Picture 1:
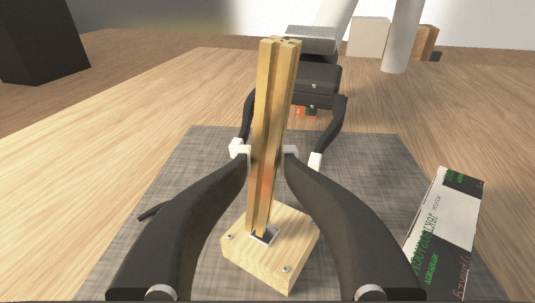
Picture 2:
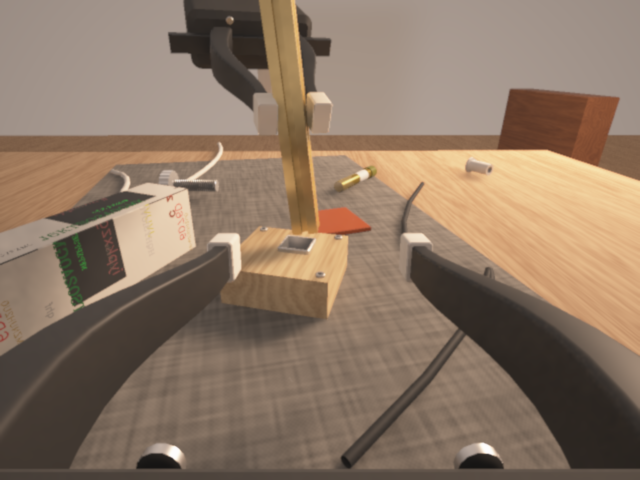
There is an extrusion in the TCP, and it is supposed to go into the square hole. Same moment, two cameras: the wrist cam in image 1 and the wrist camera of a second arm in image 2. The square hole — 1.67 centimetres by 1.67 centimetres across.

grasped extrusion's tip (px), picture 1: (257, 226)
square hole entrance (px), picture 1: (264, 231)
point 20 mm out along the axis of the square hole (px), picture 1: (264, 215)
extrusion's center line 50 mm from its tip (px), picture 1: (263, 181)
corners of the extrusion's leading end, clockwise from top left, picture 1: (252, 215), (269, 222), (262, 237), (244, 230)
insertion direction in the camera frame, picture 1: [0.00, 0.83, 0.56]
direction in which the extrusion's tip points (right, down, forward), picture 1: [-0.10, 0.78, 0.61]
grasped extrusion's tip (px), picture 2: (306, 229)
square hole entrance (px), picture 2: (297, 242)
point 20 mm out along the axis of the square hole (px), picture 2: (296, 211)
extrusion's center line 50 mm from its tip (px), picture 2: (295, 146)
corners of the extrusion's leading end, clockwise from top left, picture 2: (295, 225), (319, 224), (317, 233), (292, 235)
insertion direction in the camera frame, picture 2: [-0.01, 0.91, 0.42]
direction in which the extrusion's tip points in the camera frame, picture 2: [0.10, 0.91, 0.39]
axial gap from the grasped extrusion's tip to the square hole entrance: 8 mm
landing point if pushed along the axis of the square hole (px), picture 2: (306, 240)
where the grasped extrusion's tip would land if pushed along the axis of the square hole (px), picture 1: (257, 232)
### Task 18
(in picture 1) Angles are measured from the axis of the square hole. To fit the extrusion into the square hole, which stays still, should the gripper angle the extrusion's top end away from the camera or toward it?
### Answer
Angle the top end 4 degrees away from the camera.
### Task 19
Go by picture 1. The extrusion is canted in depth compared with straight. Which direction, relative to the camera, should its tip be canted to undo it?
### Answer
Toward the camera
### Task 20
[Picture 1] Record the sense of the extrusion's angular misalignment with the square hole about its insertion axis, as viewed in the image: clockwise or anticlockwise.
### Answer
anticlockwise
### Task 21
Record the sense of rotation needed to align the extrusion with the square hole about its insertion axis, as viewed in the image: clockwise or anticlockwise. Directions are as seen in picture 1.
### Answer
clockwise
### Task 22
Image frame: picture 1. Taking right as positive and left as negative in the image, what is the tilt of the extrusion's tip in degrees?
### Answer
-6°
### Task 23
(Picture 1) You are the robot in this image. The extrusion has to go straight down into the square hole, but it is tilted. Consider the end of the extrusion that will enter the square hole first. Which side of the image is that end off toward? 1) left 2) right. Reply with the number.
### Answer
1
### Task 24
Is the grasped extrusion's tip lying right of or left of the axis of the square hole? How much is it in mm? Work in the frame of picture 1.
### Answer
left, 6 mm
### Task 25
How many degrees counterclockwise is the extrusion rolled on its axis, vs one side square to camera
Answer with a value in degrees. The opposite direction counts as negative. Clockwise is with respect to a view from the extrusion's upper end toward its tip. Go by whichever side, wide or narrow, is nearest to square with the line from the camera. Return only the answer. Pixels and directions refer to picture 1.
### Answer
-18
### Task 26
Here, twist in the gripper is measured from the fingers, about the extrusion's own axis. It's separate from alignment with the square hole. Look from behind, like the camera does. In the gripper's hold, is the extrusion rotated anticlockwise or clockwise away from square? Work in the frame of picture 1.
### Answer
It's rotated clockwise by 23 degrees.
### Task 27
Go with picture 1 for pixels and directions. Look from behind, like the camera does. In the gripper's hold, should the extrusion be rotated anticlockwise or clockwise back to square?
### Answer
It should be rotated anticlockwise by 23 degrees.
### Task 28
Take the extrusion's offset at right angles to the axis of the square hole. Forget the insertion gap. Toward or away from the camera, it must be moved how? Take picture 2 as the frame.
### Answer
Toward the camera
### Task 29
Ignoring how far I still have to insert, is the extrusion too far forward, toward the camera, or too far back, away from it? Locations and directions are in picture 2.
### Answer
It's too far back.
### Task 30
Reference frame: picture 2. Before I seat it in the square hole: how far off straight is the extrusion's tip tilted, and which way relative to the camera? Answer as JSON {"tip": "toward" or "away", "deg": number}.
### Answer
{"tip": "toward", "deg": 2}
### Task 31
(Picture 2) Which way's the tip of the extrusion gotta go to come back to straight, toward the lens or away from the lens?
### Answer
Away
